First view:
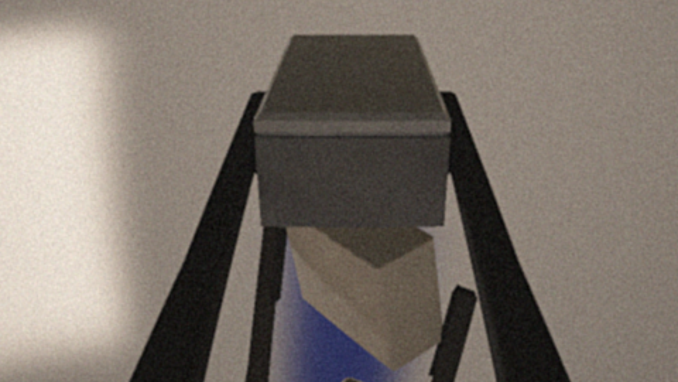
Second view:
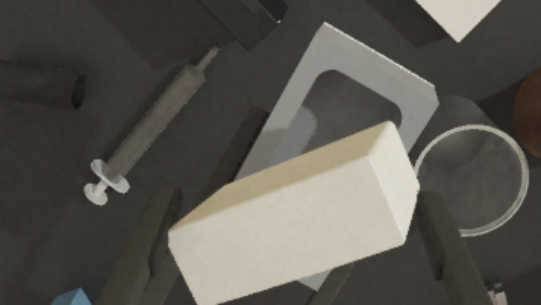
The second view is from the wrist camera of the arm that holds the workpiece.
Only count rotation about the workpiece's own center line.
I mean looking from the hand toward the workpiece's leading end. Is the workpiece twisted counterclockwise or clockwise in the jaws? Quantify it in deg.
25° counterclockwise
